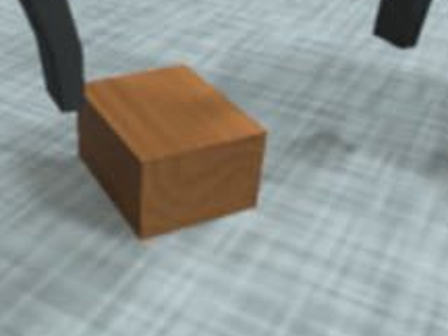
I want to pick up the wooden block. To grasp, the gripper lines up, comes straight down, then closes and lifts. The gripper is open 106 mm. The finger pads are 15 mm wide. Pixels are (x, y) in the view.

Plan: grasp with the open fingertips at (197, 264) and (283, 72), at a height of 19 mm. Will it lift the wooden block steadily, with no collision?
No
